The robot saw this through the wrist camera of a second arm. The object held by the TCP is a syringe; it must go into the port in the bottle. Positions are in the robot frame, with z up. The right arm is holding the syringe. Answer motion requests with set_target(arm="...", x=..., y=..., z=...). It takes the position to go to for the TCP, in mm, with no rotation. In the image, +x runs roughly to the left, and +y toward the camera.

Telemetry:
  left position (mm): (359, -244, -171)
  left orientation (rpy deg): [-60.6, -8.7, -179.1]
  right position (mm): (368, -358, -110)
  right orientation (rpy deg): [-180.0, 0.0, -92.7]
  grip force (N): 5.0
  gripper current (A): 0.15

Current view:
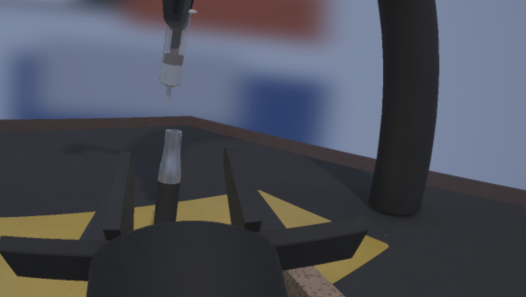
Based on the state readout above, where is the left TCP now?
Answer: (359, -244, -171)
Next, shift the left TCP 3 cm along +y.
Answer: set_target(arm="left", x=359, y=-214, z=-171)
